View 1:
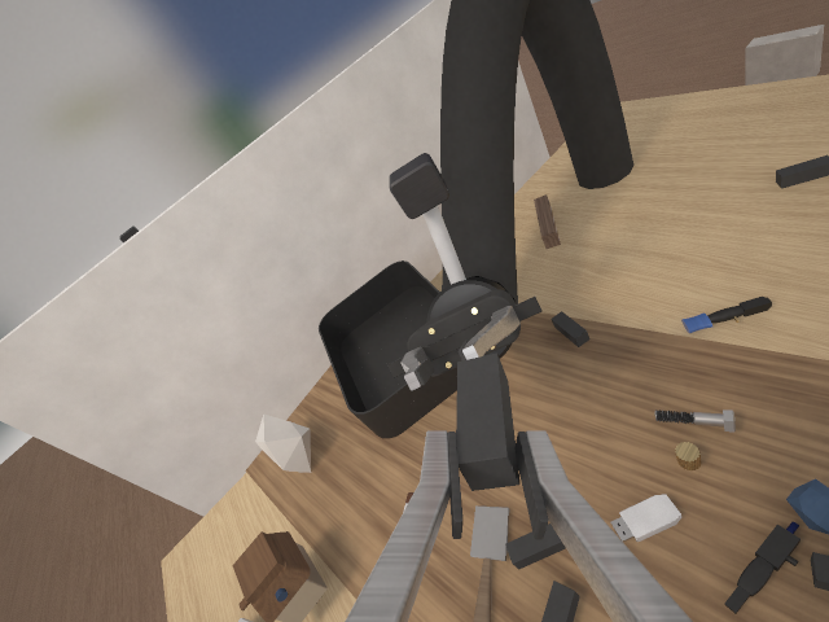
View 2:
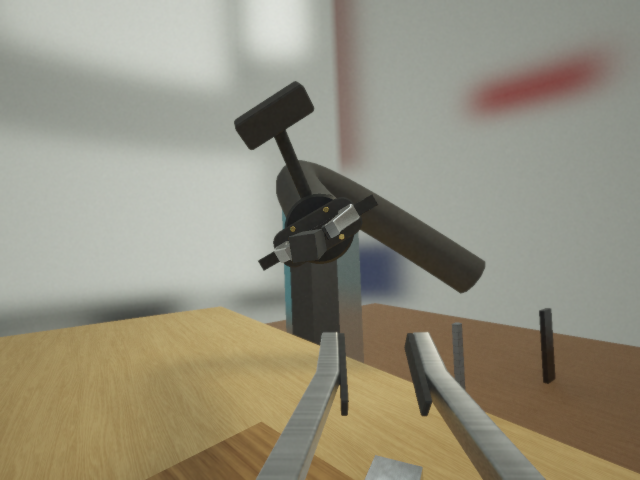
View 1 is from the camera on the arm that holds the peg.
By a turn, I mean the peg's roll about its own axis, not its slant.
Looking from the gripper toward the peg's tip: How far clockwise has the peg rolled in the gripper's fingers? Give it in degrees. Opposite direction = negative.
-21
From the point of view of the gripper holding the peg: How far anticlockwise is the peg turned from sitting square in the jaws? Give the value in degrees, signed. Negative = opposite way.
21
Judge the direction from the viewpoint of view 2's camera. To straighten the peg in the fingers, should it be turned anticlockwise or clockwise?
anticlockwise
